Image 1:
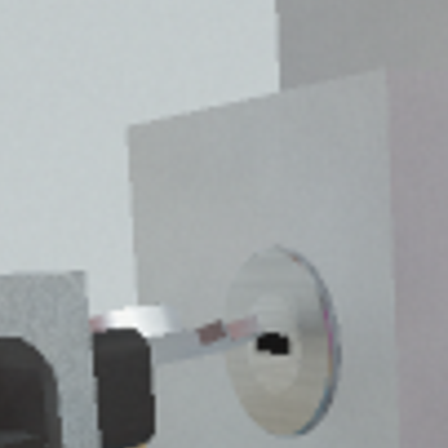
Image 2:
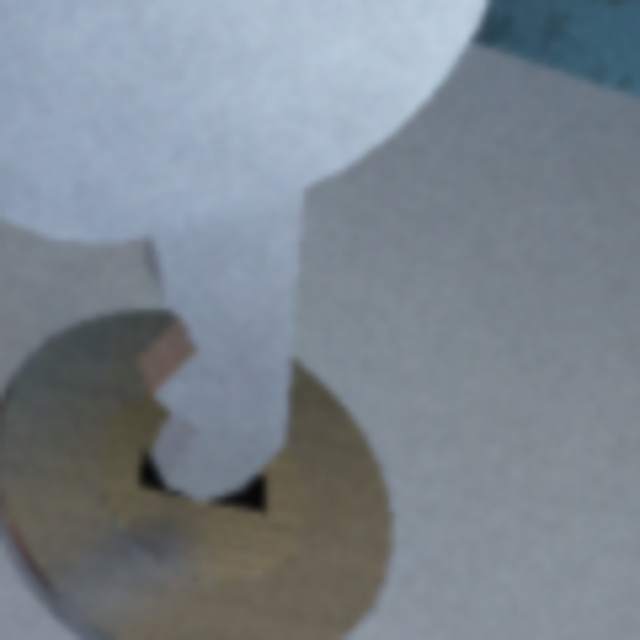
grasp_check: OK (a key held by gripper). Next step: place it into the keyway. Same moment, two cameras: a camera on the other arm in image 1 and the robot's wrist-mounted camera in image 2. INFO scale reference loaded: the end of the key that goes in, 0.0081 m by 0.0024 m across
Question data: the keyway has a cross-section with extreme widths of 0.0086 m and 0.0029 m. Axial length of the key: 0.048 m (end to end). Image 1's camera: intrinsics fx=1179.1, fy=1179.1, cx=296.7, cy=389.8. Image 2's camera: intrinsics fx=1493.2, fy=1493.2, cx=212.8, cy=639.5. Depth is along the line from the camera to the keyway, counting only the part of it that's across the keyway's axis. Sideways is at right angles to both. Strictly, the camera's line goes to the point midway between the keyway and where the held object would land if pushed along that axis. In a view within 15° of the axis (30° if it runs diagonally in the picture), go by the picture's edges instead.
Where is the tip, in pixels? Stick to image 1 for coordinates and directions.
(253, 330)
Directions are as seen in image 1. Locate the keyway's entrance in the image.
(272, 343)
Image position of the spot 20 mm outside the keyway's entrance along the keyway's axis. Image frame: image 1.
(149, 356)
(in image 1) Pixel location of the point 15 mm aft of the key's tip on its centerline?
(187, 342)
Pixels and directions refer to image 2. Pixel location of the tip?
(213, 479)
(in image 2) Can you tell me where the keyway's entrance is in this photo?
(204, 482)
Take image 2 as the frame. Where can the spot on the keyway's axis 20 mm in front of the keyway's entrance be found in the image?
(339, 285)
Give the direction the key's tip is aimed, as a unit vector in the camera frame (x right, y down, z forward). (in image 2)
[0.00, 0.47, 0.88]
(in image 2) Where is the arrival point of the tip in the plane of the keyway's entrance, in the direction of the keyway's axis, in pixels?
(193, 509)
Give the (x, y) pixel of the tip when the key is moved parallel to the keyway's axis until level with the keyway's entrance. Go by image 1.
(274, 328)
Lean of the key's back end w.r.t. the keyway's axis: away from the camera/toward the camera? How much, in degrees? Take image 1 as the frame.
21° toward
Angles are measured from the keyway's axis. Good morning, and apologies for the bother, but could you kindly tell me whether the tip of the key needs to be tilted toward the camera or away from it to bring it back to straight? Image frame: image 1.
Toward
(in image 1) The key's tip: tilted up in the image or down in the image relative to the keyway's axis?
Up
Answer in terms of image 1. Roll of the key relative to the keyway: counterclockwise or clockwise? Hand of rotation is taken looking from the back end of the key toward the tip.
Counterclockwise
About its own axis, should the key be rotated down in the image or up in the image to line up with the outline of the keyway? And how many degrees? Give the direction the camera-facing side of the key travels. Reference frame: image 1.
23° down
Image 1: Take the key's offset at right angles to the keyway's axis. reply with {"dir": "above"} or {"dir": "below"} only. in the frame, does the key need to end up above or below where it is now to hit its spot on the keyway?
{"dir": "below"}
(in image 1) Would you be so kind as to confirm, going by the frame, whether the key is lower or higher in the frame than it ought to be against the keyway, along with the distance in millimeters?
Higher, 2.1 mm
